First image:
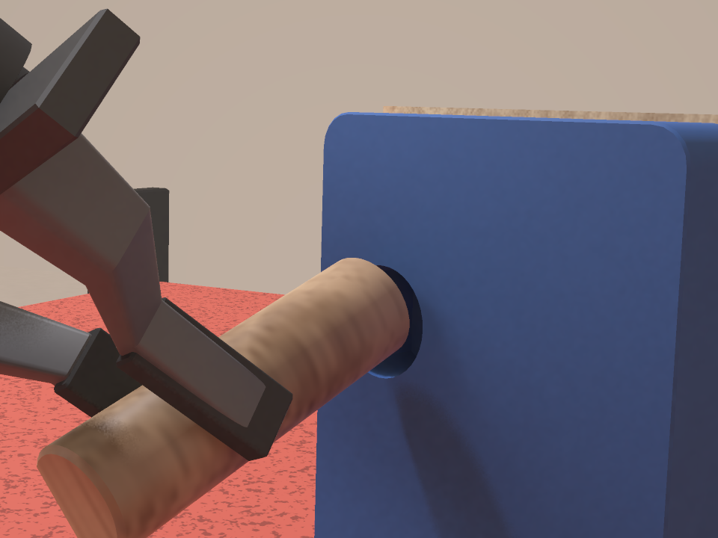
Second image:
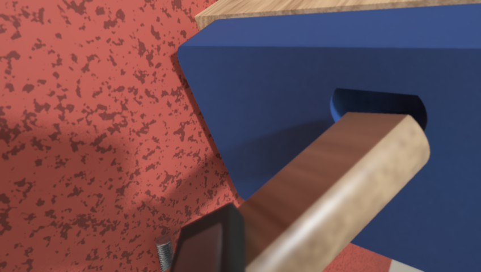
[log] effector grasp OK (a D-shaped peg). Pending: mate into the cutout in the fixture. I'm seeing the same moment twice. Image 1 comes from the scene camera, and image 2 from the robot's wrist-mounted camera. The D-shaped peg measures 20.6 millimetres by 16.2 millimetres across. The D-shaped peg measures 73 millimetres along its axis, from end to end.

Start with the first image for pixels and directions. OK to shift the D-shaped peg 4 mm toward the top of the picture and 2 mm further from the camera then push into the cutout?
No. That move goes the wrong way. Tilt the D-shaped peg's rear end 20.0° toward the top of the picture, pivoting on its tip. Roll it 22.0° clockwise, as seen from its rear end. Shift the D-shaped peg 4 mm toward the bottom of the picture and 2 mm further from the camera. Then push it straight in.

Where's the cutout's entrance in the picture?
(380, 321)

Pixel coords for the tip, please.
(369, 304)

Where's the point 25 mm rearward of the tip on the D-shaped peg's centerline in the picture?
(284, 363)

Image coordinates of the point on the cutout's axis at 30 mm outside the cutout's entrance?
(264, 338)

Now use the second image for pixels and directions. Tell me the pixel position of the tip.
(387, 131)

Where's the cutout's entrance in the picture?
(374, 114)

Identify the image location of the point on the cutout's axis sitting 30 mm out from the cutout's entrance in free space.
(324, 208)

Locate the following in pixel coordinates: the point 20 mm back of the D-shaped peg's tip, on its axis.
(327, 187)

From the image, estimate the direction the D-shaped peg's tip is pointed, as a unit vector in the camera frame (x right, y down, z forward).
[0.76, -0.60, 0.26]

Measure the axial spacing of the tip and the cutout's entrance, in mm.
4

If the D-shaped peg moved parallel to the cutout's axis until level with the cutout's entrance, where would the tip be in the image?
(392, 120)

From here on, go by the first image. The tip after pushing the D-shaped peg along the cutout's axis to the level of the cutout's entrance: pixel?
(385, 302)

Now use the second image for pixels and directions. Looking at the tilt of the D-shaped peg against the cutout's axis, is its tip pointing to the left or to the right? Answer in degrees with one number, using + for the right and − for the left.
16.6

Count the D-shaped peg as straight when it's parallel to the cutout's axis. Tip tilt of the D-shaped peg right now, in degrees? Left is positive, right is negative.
-16.6°
